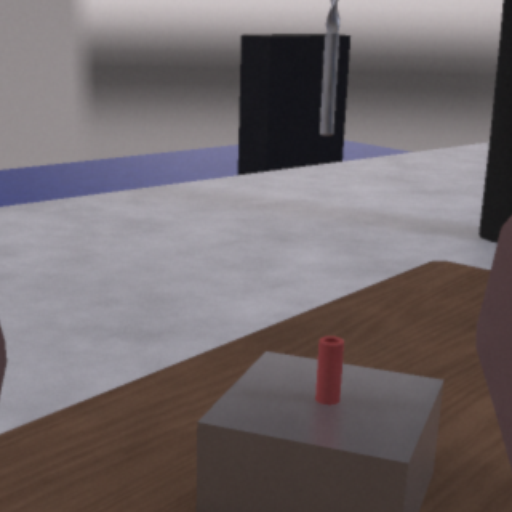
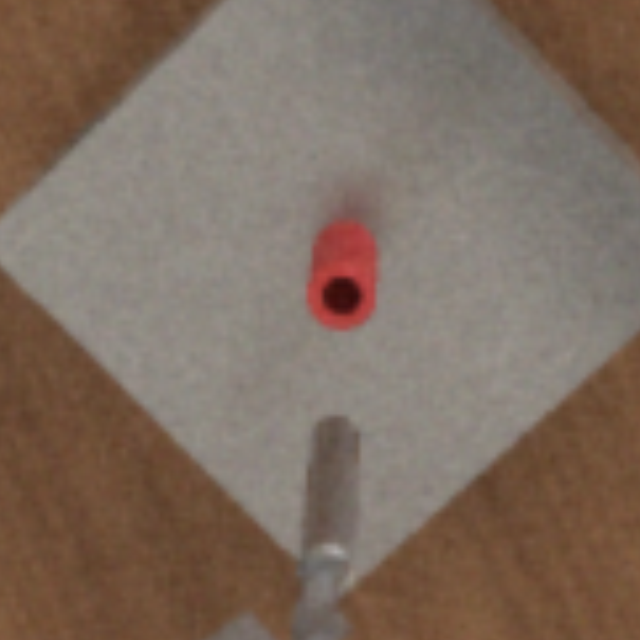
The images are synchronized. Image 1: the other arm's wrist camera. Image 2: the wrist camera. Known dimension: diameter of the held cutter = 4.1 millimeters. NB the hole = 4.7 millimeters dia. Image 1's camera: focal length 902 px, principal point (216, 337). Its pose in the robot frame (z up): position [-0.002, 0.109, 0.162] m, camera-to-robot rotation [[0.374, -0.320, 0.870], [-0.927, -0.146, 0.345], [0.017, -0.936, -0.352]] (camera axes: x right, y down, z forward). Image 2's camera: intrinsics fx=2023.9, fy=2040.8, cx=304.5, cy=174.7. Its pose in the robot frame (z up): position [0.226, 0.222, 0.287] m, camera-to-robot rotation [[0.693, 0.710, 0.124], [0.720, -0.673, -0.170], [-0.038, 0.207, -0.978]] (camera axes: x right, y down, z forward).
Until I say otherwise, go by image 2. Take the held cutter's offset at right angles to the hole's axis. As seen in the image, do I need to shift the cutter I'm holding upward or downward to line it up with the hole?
downward
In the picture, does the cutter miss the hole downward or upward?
It misses upward in the picture.
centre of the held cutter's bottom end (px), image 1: (326, 134)
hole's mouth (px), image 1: (331, 340)
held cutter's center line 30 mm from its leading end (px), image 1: (332, 28)
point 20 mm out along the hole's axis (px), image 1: (335, 281)
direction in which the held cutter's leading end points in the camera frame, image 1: [-0.02, 0.94, 0.35]
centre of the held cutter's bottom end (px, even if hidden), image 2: (335, 436)
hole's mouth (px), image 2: (341, 296)
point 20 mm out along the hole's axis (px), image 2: (337, 346)
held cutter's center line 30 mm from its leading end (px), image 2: (325, 579)
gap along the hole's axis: 66.0 mm
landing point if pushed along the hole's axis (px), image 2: (348, 246)
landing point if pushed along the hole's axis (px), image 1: (314, 341)
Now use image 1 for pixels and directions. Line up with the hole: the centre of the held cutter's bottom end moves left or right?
right
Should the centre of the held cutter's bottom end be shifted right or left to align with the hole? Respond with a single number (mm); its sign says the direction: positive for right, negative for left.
5.6
